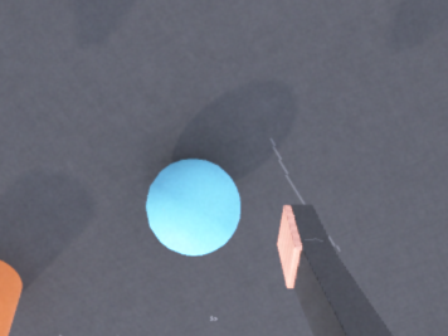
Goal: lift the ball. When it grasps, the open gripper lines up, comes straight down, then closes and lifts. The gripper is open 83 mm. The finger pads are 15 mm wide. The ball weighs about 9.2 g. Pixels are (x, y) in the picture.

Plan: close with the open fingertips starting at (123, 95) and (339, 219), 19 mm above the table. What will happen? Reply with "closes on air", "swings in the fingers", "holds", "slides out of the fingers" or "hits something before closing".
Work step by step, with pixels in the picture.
Way in: clear.
Between the pads: nothing. They close 3 mm to the side of it.
Answer: closes on air
